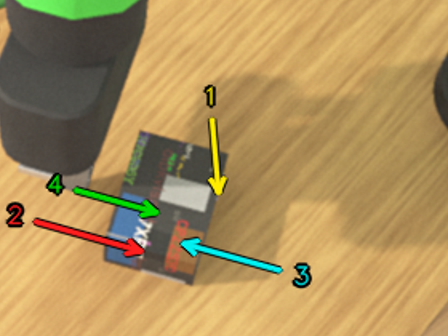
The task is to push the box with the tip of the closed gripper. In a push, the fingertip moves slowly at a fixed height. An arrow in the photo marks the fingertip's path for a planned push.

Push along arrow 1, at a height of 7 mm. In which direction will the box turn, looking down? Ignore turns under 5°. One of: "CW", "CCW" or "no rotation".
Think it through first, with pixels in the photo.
The push goes from (212, 119) to (218, 191).
In the photo, it goes mostly down.
The center of mass is at (165, 207). Projected to the push's height, it's at (164, 214).
The push's line passes right of the center of mass.
Pushing down, right of the center of mass, turns it clockwise.
Answer: CW
